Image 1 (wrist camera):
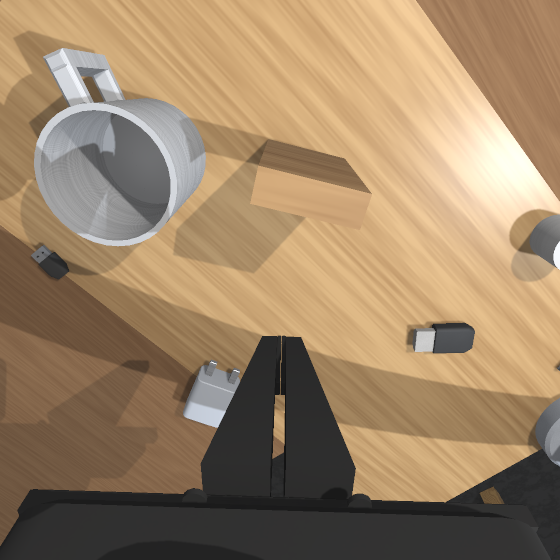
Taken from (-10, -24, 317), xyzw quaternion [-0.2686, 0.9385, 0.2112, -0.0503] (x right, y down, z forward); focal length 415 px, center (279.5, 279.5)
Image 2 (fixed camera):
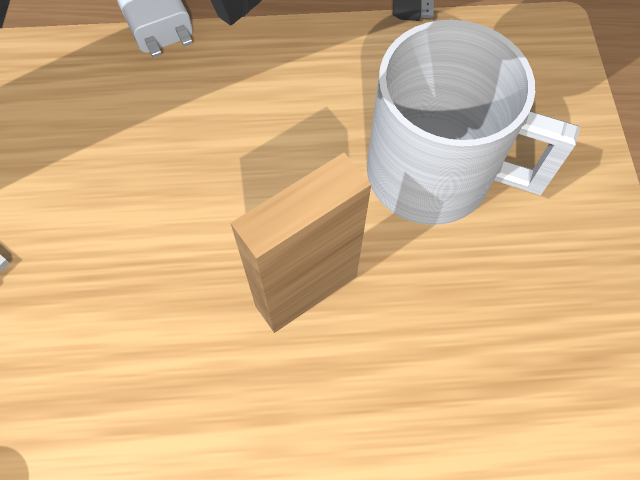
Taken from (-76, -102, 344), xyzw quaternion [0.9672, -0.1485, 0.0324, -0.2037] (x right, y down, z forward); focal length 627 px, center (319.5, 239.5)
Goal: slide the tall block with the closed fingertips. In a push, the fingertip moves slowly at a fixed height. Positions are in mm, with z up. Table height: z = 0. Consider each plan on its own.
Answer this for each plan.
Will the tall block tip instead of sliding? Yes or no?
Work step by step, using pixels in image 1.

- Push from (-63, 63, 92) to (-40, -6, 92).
Center of mass: (306, 176)
Path: (286, 273) to (319, 150)
The push is 92 mm up, and the edge of the base is 10 mm past the center of mass.
Tipping takes table friction over about 0.1, and most tables have more.
Answer: Yes

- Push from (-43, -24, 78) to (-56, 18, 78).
Center of mass: (306, 176)
Path: (339, 120) to (317, 198)
The push is 78 mm up, and the edge of the base is 10 mm past the center of mass.
Tipping takes table friction over about 0.1, and most tables have more.
Answer: Yes
